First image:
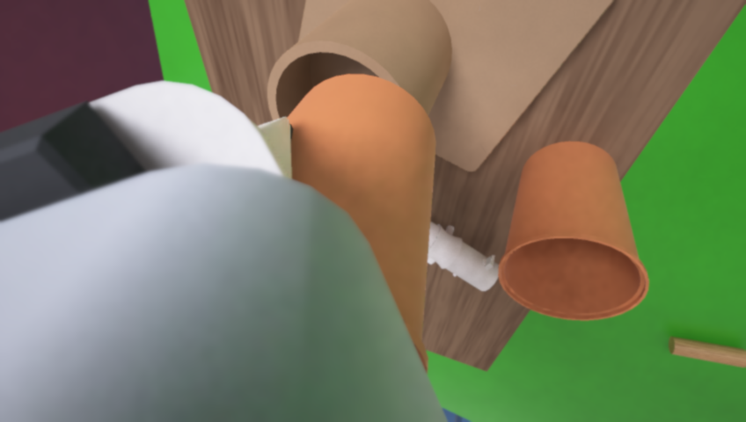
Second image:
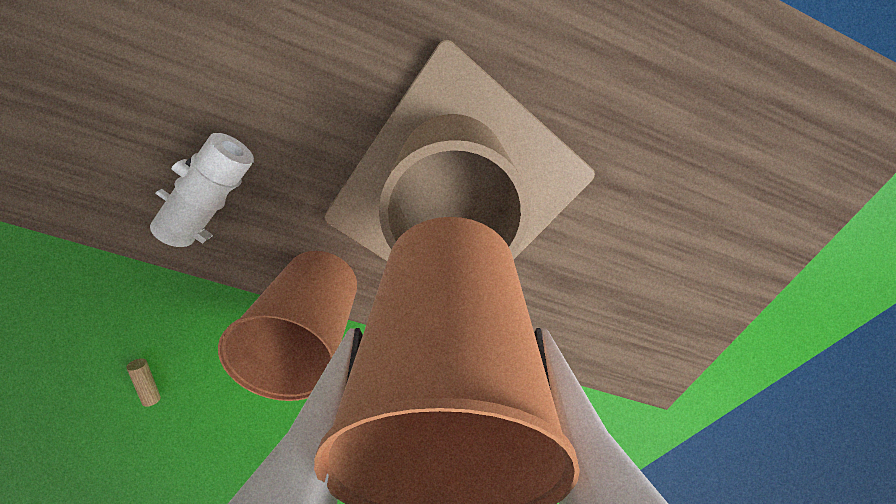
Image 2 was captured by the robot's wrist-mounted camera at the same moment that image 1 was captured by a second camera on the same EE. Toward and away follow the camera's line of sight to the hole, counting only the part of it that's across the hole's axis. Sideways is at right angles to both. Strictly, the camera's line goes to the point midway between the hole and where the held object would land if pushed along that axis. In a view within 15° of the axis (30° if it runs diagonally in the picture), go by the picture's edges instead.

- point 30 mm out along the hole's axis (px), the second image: (455, 253)
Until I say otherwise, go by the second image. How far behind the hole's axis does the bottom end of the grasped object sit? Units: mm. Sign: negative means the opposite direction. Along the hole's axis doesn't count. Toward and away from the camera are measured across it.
16
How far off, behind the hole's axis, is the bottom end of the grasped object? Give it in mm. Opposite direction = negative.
16
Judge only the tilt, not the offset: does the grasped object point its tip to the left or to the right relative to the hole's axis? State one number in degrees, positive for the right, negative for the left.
1.4
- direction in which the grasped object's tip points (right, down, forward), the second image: [0.02, -0.59, 0.81]
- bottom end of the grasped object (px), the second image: (450, 270)
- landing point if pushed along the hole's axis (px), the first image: (377, 121)
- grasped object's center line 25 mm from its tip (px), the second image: (449, 319)
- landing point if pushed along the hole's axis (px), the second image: (450, 253)
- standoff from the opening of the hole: 14 mm
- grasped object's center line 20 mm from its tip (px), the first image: (349, 180)
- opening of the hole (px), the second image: (454, 217)
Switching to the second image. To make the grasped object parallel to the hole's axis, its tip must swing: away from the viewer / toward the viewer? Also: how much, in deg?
7.9° away
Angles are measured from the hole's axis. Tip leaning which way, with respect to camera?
Toward the camera.
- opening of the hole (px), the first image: (338, 122)
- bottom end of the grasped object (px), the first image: (364, 143)
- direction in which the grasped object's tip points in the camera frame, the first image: [0.20, -0.69, 0.70]
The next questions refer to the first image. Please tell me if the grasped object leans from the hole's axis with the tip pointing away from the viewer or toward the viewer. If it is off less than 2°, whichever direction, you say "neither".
away
